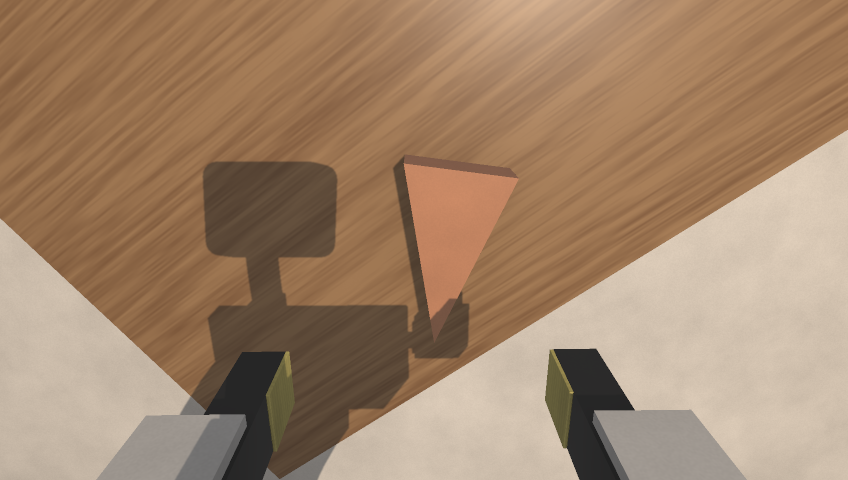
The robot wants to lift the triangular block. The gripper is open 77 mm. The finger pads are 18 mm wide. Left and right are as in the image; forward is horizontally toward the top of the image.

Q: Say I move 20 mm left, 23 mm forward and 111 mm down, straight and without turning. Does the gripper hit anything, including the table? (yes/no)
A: yes

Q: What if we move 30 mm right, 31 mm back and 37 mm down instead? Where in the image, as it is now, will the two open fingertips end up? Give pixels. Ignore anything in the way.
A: [398, 387] and [592, 385]

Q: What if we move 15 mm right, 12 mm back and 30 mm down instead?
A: [354, 354] and [563, 353]
